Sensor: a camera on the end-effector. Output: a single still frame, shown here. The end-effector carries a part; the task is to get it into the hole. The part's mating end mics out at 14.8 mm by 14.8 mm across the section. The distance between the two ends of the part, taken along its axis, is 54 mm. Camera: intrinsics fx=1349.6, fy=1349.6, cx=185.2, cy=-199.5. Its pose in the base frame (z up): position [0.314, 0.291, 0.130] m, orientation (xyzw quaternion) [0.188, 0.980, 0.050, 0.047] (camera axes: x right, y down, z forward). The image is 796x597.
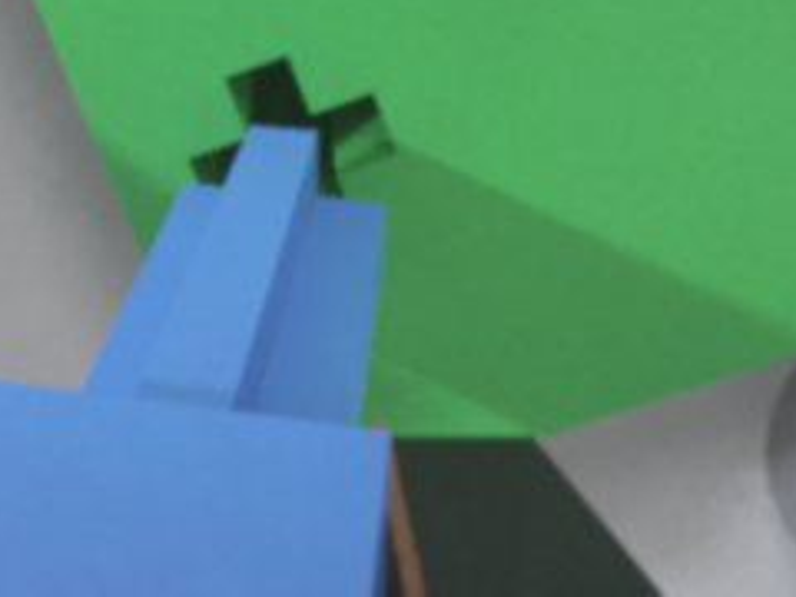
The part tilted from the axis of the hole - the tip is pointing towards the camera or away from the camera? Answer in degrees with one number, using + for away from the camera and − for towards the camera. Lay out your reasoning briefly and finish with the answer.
If it were straight, the part would be seen about 24° from end-on
It's seen about 28° from end-on
Its rear end leans 28 - 24 = 4° away from the camera, so its tip points towards the camera
So: -4
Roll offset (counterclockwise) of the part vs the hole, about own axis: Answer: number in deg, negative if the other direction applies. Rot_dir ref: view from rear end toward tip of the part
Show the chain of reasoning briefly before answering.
Across its tip, its midline runs from (192, 211) to (377, 230)
Matched to the hole, that would run from (199, 244) to (371, 196)
So it's rolled about 22° clockwise
So: -22
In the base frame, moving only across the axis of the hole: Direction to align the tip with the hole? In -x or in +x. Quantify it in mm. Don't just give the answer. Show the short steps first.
Move right ≈ 0.6 mm, along [-0.93, 0.36, 0.00]
Move away from the camera ≈ -3.6 mm, along [0.36, 0.93, 0.00]
x: 0.6 × -0.93 + -3.6 × 0.36 = -1.9 mm
So: -x, 1.9 mm
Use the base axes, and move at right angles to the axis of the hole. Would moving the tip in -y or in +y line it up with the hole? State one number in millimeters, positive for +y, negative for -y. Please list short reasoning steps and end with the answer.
Move right ≈ 0.6 mm, along [-0.93, 0.36, 0.00]
Move away from the camera ≈ -3.6 mm, along [0.36, 0.93, 0.00]
y: 0.6 × 0.36 + -3.6 × 0.93 = -3.1 mm
So: -3.1
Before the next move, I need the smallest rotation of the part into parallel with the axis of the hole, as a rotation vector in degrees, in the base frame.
[0, -9, 0]
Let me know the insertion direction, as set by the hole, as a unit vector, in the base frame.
[0.00, 0.00, -1.00]
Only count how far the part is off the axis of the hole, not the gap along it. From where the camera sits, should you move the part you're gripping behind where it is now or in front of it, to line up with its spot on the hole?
In front
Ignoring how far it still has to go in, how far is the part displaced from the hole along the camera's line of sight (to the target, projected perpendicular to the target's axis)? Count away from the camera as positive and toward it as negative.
+3.6 mm
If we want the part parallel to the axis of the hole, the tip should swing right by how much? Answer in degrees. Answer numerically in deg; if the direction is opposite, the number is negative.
-8
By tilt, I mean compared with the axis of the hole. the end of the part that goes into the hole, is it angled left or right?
right
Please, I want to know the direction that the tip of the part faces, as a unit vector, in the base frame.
[-0.16, 0.01, -0.99]
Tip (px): (284, 220)
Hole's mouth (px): (292, 156)
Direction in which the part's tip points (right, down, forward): [0.22, -0.16, 0.96]
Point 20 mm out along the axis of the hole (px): (293, 279)
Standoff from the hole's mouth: 3.4 mm
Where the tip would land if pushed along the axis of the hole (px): (284, 202)
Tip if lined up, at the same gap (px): (292, 173)
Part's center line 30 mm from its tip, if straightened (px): (283, 466)
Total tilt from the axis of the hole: 9 degrees
